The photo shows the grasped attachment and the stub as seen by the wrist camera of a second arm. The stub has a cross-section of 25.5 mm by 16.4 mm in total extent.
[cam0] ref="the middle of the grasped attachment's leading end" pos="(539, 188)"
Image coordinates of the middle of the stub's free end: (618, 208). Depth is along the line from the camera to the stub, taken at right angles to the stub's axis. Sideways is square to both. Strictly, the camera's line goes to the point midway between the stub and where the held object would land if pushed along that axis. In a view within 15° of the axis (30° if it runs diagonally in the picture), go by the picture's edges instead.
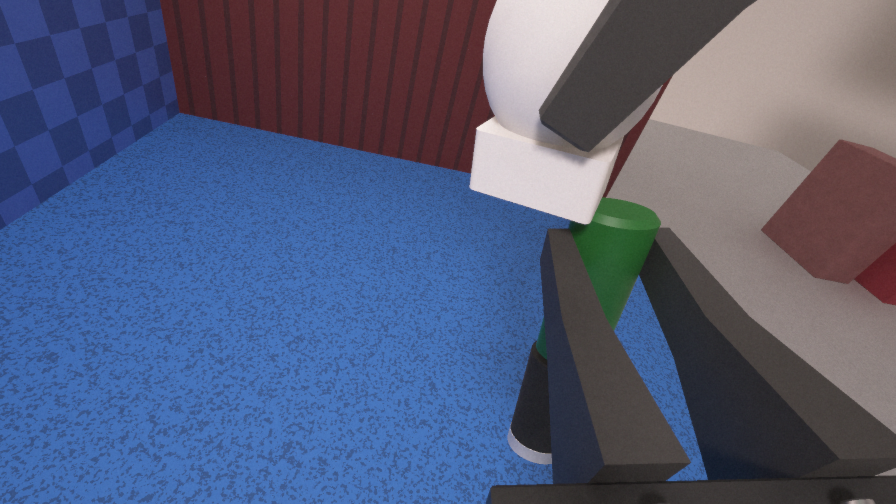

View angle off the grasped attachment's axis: 65°
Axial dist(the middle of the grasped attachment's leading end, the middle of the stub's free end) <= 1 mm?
Yes
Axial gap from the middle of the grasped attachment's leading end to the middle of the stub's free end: 0.7 mm
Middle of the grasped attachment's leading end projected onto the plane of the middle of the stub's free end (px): (538, 190)
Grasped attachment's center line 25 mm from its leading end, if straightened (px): (555, 108)
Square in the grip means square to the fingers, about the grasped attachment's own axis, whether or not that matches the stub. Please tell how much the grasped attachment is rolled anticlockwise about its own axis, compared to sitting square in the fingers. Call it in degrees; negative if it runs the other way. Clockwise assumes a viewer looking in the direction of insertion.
-20
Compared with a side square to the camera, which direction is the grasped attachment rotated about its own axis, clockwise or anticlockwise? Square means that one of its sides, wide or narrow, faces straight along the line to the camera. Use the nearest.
Clockwise
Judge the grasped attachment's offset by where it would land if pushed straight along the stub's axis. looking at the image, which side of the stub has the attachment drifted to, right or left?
left
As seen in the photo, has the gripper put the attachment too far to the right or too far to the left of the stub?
It has put it too far to the left.
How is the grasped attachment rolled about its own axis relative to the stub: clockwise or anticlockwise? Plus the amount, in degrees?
13° clockwise
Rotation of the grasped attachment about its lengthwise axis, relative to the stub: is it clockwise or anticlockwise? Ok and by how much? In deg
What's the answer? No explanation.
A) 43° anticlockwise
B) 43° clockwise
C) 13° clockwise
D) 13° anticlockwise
C
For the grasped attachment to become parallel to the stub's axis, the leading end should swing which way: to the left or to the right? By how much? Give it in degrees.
1° right
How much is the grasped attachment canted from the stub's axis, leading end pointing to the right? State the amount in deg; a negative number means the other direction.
-1
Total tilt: 1°
